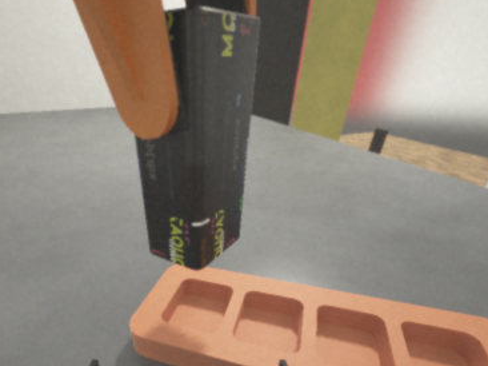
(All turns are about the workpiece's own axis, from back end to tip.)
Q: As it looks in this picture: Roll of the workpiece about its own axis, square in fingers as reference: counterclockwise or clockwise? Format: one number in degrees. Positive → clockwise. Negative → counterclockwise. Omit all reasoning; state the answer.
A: 0.6

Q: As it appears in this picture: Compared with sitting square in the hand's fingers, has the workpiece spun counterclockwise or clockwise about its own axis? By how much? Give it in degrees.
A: Clockwise, 0.6°

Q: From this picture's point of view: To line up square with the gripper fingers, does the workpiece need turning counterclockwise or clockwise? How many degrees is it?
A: Counterclockwise, 0.6°
